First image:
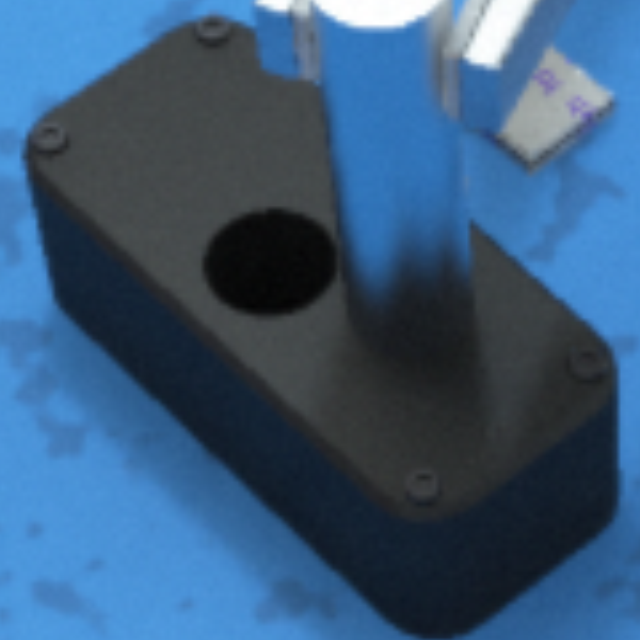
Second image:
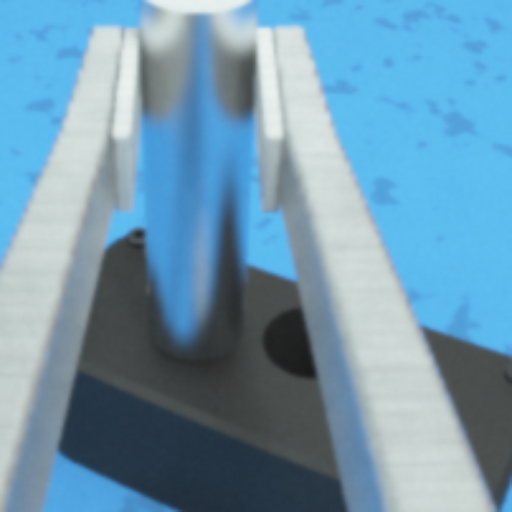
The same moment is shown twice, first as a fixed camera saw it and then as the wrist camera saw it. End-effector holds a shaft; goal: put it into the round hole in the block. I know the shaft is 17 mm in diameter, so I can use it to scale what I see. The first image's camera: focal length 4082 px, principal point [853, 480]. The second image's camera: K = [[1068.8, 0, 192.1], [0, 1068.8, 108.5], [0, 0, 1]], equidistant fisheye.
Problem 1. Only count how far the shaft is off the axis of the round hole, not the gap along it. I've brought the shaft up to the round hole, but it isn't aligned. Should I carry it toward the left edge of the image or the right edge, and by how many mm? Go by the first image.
The left edge, 18 mm
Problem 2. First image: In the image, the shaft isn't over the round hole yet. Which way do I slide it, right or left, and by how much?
Left, 18 mm
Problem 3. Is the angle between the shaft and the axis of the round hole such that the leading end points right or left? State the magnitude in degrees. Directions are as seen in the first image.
0°
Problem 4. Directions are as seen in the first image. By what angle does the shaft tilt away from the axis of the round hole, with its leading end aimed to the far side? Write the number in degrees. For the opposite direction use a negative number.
0
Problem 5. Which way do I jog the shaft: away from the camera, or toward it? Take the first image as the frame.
away
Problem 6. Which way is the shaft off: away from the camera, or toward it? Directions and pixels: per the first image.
toward
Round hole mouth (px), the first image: [271, 262]
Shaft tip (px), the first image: [410, 305]
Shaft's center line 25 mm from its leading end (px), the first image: [399, 189]
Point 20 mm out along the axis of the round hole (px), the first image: [258, 170]
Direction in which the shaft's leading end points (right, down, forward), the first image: [-0.03, 0.55, 0.83]
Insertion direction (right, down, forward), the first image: [-0.03, 0.55, 0.83]
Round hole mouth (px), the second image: [313, 341]
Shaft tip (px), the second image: [196, 325]
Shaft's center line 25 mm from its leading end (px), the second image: [197, 217]
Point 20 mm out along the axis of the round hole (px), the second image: [322, 258]
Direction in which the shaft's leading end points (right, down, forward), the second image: [0.00, 0.83, 0.56]
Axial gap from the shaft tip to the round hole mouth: 0.2 cm
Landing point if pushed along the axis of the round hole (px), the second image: [196, 333]
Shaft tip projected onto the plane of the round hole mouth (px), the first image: [411, 314]
